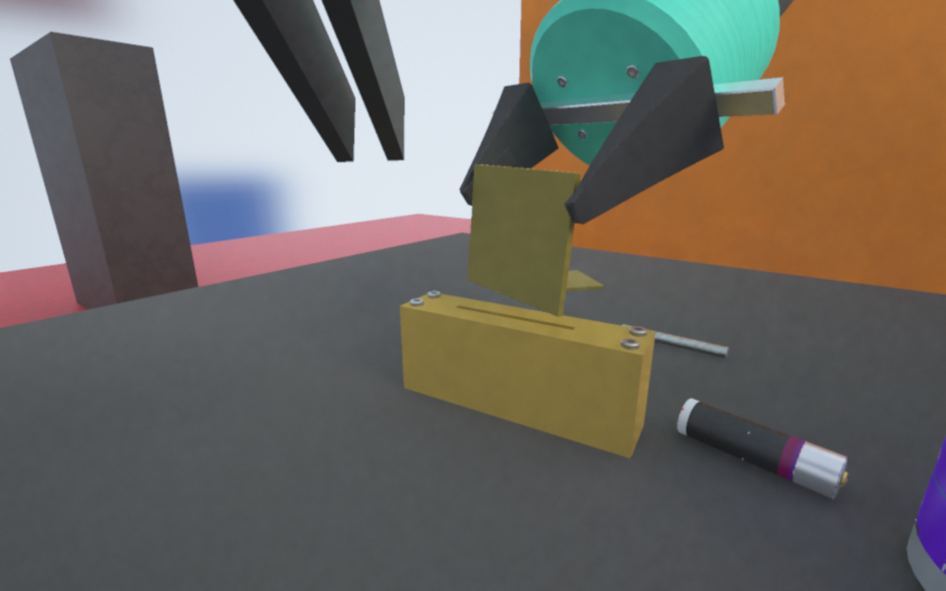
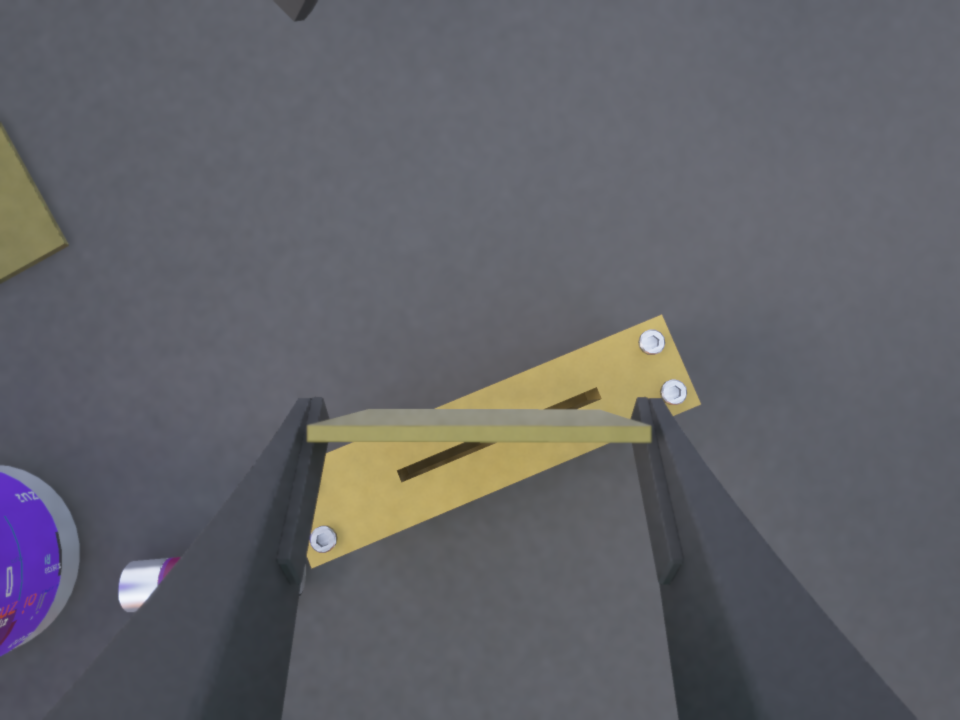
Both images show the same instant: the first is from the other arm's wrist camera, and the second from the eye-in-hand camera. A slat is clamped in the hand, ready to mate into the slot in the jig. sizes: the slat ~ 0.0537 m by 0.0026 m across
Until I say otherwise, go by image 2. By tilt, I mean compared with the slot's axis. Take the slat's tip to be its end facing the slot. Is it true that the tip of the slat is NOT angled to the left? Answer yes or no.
yes

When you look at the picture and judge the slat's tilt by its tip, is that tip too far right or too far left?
The tip is too far right.

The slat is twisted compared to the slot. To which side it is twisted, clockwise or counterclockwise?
Clockwise

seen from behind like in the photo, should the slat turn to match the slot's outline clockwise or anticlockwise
anticlockwise

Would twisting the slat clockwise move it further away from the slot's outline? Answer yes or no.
Yes

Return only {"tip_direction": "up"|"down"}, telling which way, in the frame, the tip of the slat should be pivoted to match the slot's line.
{"tip_direction": "down"}

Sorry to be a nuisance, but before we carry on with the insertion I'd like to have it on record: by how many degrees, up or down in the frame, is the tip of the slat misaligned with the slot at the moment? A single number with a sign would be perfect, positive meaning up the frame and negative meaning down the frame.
+3°

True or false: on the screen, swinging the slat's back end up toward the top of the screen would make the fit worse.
False

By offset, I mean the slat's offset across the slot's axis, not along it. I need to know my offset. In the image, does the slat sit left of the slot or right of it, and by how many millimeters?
Left of it, 4.3 mm

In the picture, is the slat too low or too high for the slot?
It's too high in the picture.

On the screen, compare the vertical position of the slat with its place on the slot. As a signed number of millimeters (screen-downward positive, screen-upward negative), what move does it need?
+5.0 mm

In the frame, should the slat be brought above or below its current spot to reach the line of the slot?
Below
